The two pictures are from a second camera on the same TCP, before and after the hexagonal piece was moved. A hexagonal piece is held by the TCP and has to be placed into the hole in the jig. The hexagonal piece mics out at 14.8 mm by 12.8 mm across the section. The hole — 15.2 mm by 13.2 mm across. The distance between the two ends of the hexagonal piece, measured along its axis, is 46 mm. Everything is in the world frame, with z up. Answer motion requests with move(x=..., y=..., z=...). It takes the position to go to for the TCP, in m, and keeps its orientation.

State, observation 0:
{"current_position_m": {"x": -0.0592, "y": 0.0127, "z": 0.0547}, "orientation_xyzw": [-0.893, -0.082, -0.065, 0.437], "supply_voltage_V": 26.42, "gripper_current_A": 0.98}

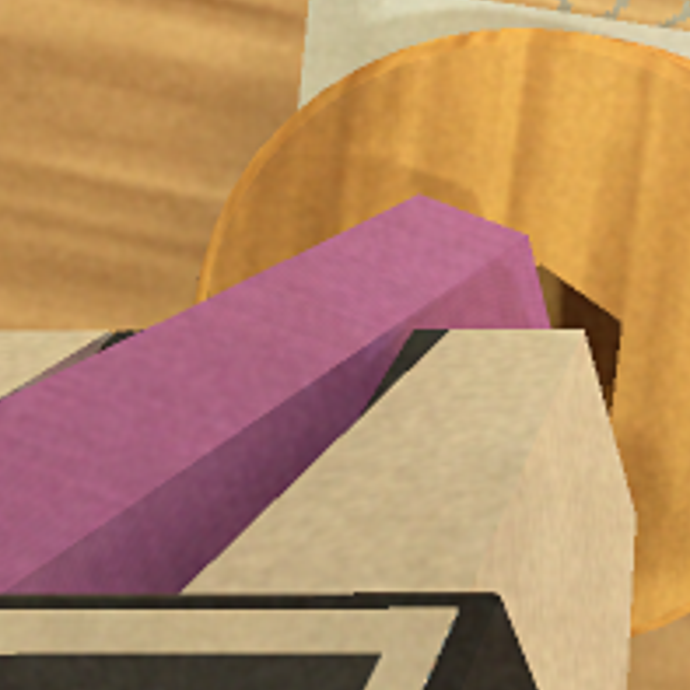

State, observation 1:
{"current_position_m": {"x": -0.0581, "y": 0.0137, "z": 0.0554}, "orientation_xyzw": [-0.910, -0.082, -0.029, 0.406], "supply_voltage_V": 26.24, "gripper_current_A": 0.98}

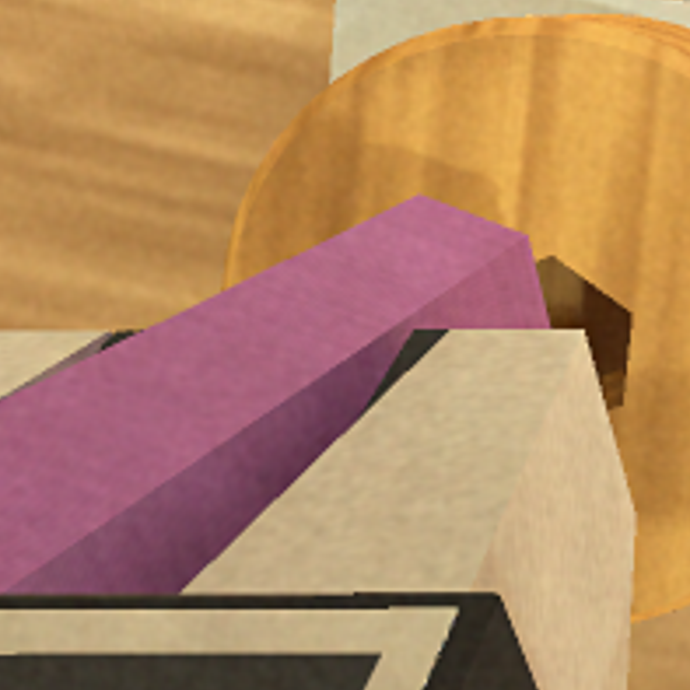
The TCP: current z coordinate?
0.0554

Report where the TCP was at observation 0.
{"x": -0.0592, "y": 0.0127, "z": 0.0547}

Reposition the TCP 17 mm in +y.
move(x=-0.0581, y=0.0307, z=0.0554)
